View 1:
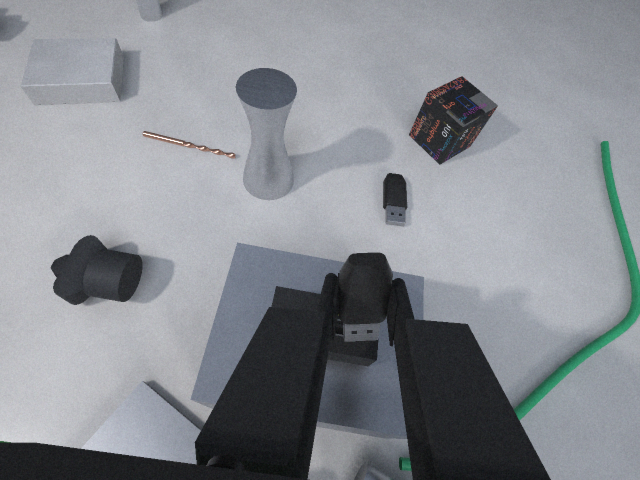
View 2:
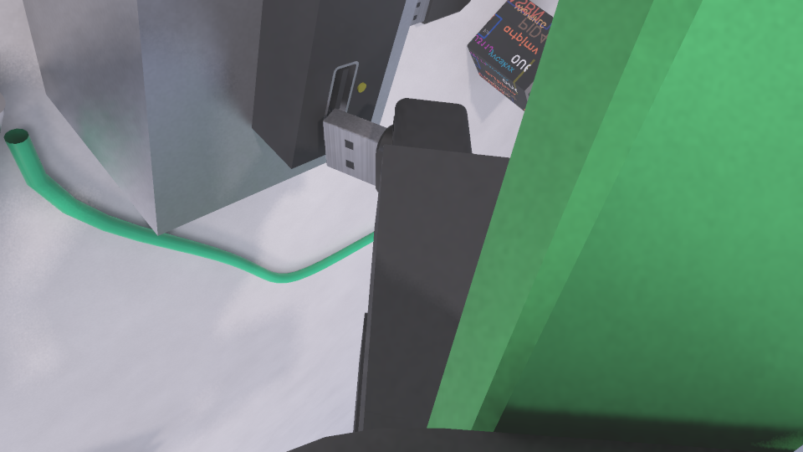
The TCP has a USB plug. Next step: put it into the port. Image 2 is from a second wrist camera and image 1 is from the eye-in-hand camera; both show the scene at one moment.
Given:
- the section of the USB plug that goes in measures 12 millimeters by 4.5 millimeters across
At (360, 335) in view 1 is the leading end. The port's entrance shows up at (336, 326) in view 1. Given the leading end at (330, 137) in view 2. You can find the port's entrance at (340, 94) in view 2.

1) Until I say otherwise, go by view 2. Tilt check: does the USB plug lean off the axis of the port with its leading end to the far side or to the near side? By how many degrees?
near side, 5 degrees
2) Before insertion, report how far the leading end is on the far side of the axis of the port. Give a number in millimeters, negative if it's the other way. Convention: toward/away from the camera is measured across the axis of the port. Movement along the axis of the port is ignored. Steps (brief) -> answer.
View 2: leading end at (330, 137), port at (340, 94)
View 1: leading end at (360, 335), port at (336, 326)
Let g be the gap along the axis, d the offset away from view 2's camera, and s the offset downward in view 2
s ≈ 7.4 mm
In view 2 it looks 4.0 mm out along the axis: 0.84 g + 0.54 d - 0.02 s = 4.0
In view 1 it looks 1.7 mm out along the axis: 0.3 g + 0.87 d - 0.4 s = 1.7
Solving: g = 1.9 mm, d = 4.7 mm
So: 4.7
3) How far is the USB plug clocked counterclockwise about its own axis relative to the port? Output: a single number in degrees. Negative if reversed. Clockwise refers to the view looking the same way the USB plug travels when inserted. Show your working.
Across its leading end, its midline runs from (324, 144) to (336, 130)
Matched to the port, that would run from (323, 143) to (336, 132)
So it's rolled about 10° counterclockwise
So: 10
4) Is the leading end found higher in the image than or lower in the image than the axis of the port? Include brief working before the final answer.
Leading end at (330, 137), port at (340, 94)
Gap along the axis ≈ 1.9 mm
Pushed straight in, it lands at (324, 131)
Its miss has a component of 38.7 px toward the bottom of the picture
Scale that way ≈ 5.21 px/mm
Offset = 38.7 / 5.21 = 7.4 mm
So: lower
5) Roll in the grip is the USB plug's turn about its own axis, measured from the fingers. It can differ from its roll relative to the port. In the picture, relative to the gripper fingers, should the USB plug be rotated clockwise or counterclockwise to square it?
It should be rotated clockwise.
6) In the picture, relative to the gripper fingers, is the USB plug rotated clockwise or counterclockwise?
It's rotated counterclockwise.
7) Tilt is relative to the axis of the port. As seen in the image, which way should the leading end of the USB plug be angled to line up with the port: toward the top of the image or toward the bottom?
top
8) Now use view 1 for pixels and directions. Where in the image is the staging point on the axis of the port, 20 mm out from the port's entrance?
(346, 310)
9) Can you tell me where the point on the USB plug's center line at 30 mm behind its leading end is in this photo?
(365, 278)
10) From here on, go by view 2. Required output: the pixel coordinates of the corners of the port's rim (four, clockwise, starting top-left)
(336, 69), (356, 63), (344, 115), (324, 123)
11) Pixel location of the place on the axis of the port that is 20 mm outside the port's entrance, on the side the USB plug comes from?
(412, 160)
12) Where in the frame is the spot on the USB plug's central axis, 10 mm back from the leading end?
(375, 155)
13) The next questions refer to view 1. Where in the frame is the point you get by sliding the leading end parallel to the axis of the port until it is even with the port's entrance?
(359, 337)
